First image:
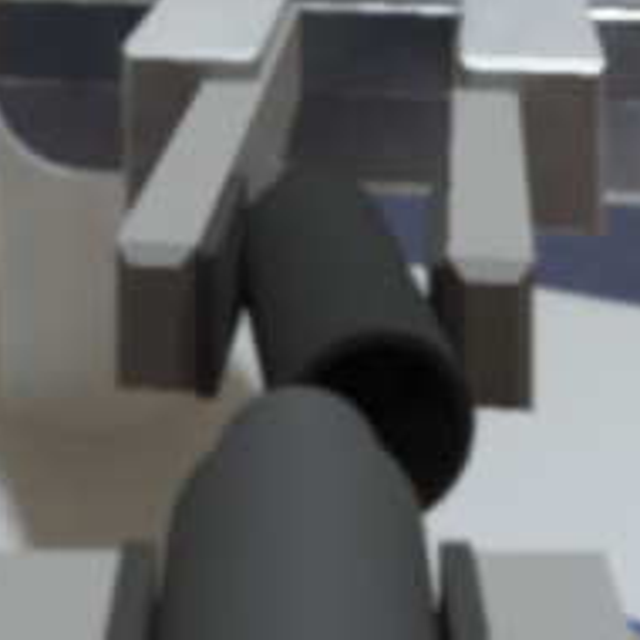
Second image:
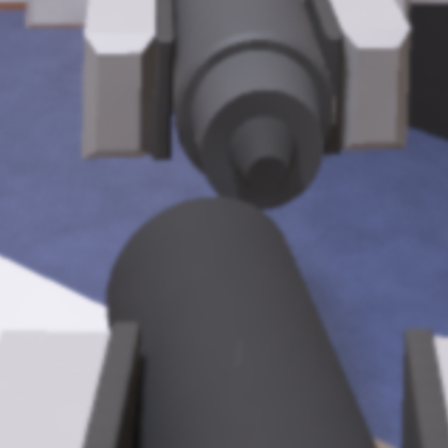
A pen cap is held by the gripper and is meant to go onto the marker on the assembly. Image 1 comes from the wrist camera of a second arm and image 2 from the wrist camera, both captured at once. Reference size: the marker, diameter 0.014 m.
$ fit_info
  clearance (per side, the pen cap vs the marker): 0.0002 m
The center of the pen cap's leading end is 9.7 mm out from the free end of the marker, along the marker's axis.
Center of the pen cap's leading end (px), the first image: (377, 430)
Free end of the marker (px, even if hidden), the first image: (297, 431)
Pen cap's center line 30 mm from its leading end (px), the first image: (324, 282)
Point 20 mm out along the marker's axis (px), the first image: (297, 314)
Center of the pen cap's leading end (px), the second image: (201, 287)
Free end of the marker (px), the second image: (267, 177)
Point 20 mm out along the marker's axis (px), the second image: (290, 296)
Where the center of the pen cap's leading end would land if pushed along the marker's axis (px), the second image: (197, 230)
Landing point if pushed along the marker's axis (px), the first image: (384, 496)
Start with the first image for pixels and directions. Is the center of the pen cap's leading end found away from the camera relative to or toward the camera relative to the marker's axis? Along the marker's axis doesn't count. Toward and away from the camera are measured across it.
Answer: Away
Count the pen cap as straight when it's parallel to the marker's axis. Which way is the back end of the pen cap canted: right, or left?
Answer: It's canted left.
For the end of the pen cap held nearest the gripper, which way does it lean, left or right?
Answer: left
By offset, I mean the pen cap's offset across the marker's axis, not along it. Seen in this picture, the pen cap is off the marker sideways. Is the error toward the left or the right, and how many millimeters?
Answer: Toward the right, 6.5 mm
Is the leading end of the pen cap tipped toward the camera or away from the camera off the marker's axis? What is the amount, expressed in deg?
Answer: 0 degrees
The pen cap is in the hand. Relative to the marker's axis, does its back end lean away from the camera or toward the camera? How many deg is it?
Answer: 0 degrees
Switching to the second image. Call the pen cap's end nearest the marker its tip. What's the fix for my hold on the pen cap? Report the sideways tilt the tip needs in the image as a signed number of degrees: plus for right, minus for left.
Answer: 7°
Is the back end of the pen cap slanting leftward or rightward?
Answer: It slants rightward.
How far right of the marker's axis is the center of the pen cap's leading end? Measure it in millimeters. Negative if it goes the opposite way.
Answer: -7.4
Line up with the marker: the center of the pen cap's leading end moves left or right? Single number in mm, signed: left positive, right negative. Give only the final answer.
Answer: -7.4
